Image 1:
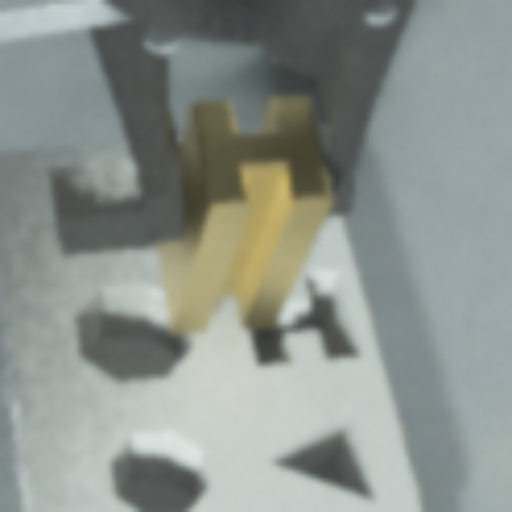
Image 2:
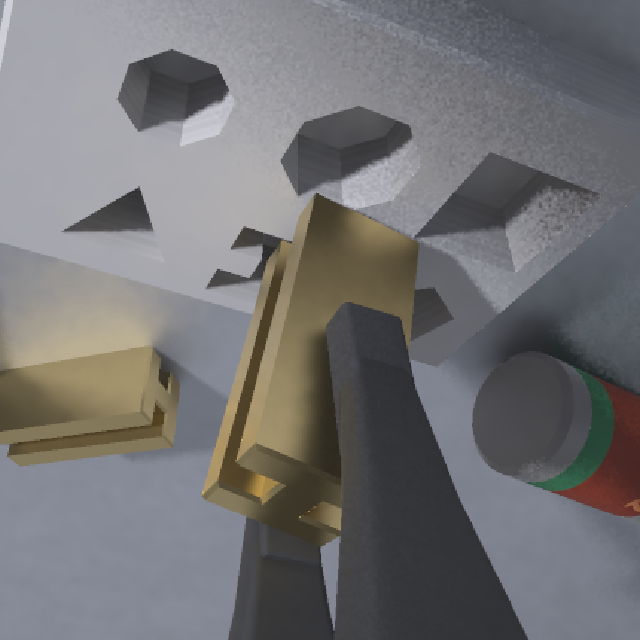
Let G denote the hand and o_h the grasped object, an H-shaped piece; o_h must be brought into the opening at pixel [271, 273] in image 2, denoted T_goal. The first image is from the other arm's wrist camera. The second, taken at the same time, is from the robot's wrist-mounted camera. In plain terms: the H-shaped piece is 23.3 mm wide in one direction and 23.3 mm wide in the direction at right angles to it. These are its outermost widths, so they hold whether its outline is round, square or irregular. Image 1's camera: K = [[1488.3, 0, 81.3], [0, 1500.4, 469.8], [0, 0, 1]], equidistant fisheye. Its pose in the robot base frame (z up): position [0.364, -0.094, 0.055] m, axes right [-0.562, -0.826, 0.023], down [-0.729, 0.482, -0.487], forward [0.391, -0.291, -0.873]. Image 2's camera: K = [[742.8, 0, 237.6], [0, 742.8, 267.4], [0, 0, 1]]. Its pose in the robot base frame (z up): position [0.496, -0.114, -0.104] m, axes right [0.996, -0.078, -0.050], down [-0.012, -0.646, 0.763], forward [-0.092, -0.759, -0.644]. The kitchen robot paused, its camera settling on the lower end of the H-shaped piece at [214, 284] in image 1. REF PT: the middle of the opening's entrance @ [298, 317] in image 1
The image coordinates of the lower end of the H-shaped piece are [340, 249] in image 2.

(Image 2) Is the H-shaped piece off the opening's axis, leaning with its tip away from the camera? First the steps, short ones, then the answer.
If it were straight, the H-shaped piece would be seen about 48° from end-on
It's seen about 45° from end-on
Its tail end leans 48 - 45 = 3° towards the camera, so its tip points away from the camera
Answer: Yes
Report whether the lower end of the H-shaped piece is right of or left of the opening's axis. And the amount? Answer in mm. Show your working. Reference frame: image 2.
Tip at [340, 249], opening at [271, 273]
Gap along the axis ≈ 4.0 mm
Pushed straight in, it lands at [339, 235]
Its miss has a component of 68.3 px right
Scale that way ≈ 4.57 px/mm
Offset = 68.3 / 4.57 = 14.9 mm
Answer: Right, 14.9 mm
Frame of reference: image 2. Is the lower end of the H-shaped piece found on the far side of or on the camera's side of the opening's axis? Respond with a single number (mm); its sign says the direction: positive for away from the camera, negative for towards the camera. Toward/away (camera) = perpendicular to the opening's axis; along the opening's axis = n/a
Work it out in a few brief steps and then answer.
Image 2: tip at [340, 249], opening at [271, 273]
Image 1: tip at [214, 284], opening at [298, 317]
Let g be the gap along the axis, d the offset away from image 2's camera, and s the offset to the right in image 2
s ≈ 15.0 mm
In image 2 it looks -5.5 mm out along the axis: 0.77 g + 0.64 d - 0.04 s = -5.5
In image 1 it looks -19.5 mm across the axis (right is positive): 0.64 d - 0.77 s = -19.5
Solving: g = 4.0 mm, d = -12.4 mm
Answer: -12.4
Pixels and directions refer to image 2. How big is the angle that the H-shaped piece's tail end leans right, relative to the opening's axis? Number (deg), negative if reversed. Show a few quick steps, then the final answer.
Tip at [340, 249]
50 mm back along its center line: [299, 462]
If it were straight, that would be at [352, 475]
The difference has a component of 52.9 px left
At about 6.1 px/mm, that's 52.9 / 6.1 = 8.7 mm
Its tail end leans asin(8.7 / 50) = 10° that way, so its tip points right
Answer: -10
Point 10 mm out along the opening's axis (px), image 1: [304, 290]
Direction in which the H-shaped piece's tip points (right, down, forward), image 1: [-0.07, 0.33, 0.94]
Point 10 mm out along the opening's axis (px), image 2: [270, 309]
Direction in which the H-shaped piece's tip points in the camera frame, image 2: [0.23, -0.72, 0.66]
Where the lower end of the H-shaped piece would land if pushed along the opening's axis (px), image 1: [212, 295]
